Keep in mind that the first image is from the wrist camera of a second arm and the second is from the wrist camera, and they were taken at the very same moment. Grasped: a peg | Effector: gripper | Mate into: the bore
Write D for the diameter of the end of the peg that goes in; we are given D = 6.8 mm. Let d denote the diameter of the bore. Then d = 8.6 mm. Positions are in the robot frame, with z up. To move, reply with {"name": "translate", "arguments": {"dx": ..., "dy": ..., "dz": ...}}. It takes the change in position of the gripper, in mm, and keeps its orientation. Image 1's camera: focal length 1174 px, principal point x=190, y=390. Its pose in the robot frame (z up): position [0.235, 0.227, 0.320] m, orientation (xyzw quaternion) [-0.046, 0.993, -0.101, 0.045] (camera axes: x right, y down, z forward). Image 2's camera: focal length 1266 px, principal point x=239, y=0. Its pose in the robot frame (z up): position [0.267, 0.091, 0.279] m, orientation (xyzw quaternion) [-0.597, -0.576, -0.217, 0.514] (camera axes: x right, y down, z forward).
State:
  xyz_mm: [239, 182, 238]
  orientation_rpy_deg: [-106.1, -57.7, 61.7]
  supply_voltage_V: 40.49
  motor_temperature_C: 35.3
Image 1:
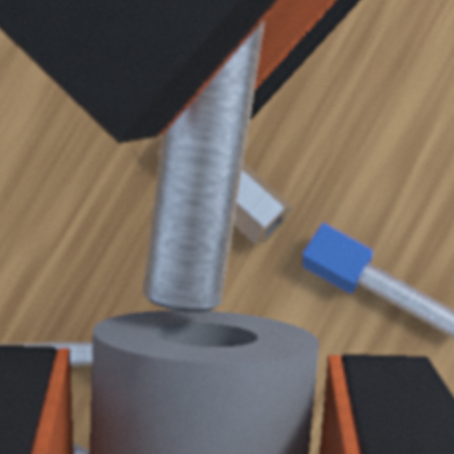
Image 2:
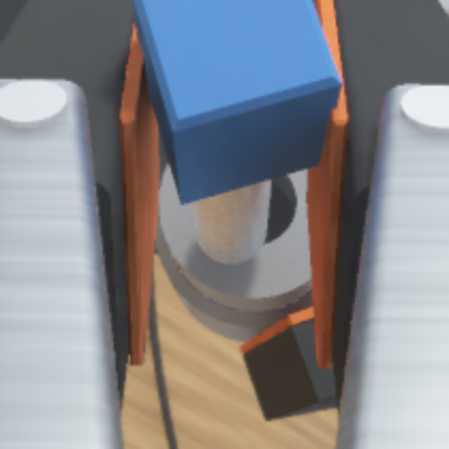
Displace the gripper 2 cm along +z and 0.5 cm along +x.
{"name": "translate", "arguments": {"dx": 5, "dy": 0, "dz": 20}}
